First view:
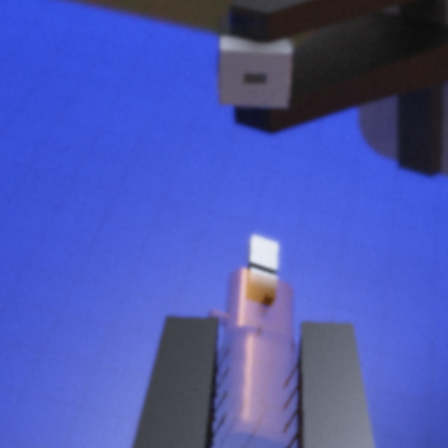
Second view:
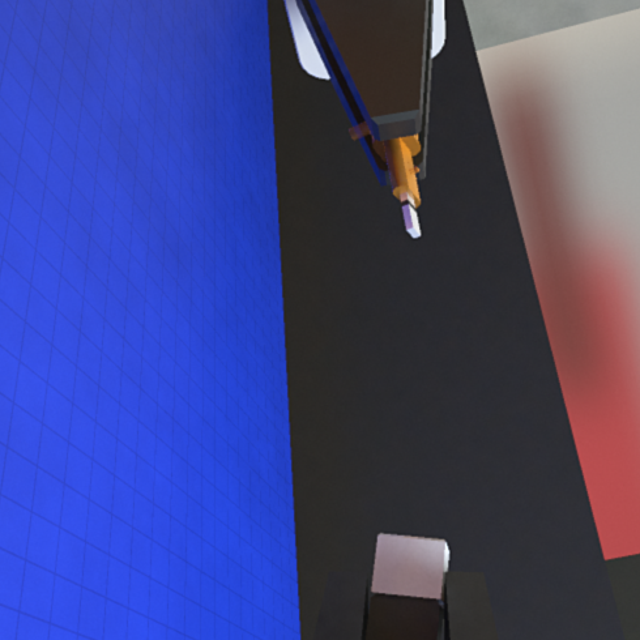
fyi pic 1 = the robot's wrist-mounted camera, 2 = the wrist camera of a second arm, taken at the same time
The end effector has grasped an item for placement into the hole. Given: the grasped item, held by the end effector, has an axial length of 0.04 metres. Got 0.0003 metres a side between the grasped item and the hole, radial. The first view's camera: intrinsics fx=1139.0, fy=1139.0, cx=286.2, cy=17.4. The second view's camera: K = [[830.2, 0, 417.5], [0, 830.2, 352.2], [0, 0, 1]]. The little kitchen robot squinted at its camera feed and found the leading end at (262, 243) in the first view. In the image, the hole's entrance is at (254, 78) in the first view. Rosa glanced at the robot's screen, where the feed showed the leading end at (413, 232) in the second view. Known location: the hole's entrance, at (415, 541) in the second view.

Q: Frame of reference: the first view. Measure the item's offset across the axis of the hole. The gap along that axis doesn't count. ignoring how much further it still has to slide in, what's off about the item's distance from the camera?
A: it's too far
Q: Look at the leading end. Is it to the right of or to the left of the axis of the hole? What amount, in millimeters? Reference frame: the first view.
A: 2.1 mm left
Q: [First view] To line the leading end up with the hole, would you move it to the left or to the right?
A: Right
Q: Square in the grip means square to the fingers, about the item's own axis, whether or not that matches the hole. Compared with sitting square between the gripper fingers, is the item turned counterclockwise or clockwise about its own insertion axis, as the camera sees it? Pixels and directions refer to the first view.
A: Clockwise
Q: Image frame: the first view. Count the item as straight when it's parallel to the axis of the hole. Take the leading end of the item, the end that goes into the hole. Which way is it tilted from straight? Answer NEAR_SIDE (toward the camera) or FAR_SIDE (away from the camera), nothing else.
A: NEAR_SIDE
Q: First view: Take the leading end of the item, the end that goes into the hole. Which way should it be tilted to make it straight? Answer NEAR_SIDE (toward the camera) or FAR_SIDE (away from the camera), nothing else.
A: FAR_SIDE
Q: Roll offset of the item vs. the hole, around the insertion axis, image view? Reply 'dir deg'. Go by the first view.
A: cw 19
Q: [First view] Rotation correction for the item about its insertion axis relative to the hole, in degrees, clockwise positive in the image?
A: -19
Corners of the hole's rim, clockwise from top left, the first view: (243, 73), (266, 74), (265, 84), (243, 83)
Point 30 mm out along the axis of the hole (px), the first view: (261, 125)
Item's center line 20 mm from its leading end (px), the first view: (258, 339)
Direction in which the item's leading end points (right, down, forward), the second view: [0.17, 0.90, -0.41]
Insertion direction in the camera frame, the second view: [-0.10, 0.93, -0.34]
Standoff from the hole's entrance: 64.4 mm
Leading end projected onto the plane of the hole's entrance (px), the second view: (377, 538)
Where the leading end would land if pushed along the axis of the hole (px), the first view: (248, 112)
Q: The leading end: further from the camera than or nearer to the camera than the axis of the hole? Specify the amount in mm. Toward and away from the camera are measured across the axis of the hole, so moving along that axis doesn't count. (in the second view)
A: 1.7 mm further
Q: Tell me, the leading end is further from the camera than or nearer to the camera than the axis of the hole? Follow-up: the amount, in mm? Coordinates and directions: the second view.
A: 1.7 mm further
